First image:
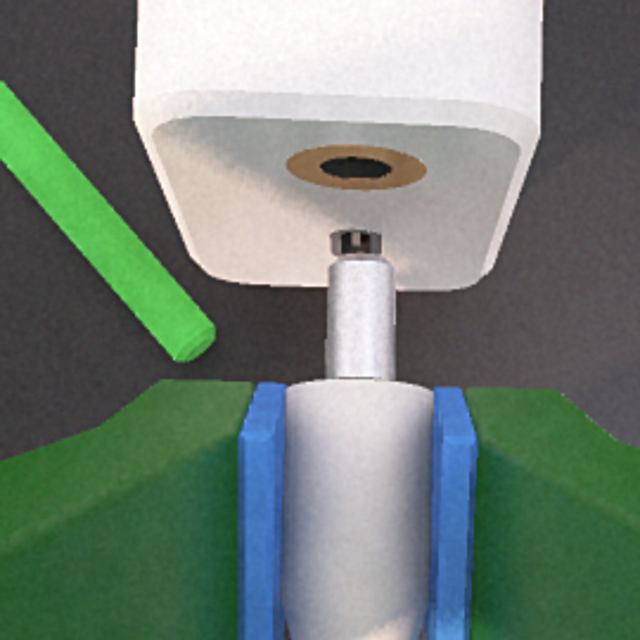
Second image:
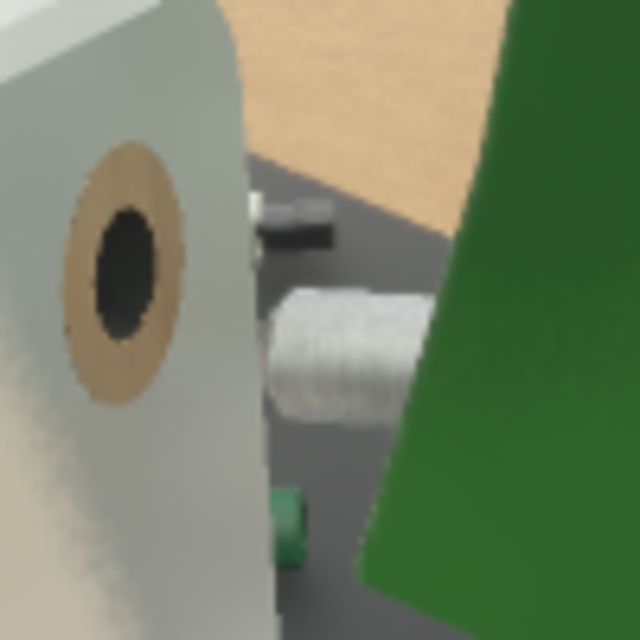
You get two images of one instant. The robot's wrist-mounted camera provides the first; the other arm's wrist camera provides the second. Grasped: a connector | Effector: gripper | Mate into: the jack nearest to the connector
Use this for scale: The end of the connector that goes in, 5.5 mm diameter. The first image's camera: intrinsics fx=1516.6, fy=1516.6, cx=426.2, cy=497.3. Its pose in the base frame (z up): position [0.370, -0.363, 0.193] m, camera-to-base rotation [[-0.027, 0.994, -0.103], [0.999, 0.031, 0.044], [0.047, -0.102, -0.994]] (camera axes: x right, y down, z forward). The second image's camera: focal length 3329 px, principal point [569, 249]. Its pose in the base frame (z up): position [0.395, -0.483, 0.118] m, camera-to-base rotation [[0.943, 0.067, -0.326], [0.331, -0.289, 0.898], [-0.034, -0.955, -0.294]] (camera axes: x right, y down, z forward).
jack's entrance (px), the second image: [124, 274]
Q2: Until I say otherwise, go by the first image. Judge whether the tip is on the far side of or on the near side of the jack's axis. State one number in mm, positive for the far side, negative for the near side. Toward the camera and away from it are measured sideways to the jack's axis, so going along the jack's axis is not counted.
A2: 3.2
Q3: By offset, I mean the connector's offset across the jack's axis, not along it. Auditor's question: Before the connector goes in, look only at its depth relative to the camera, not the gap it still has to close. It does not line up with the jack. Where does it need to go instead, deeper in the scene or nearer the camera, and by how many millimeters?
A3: Nearer the camera, 3.2 mm
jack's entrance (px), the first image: [356, 168]
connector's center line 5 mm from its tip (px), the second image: [389, 360]
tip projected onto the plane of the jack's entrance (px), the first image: [364, 181]
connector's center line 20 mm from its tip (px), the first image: [357, 505]
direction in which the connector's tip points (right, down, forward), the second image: [-0.95, -0.05, 0.32]
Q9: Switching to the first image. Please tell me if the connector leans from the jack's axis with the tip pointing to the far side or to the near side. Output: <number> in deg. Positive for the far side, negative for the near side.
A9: 0.8
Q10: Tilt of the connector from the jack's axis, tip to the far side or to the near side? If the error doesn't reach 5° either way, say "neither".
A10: neither
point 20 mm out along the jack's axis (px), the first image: [348, 417]
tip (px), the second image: [278, 353]
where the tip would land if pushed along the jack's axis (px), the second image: [137, 341]
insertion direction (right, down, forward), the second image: [-0.94, -0.07, 0.33]
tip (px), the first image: [362, 259]
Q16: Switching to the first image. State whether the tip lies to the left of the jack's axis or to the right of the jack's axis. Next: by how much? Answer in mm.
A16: 0.7 mm right
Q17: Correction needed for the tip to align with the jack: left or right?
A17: left
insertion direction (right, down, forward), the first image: [0.03, -0.99, 0.10]
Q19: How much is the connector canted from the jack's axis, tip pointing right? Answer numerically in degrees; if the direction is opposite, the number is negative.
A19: -0.6
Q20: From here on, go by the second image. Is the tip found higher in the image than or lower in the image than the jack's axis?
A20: lower
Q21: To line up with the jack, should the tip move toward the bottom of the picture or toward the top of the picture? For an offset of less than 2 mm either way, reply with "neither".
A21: up
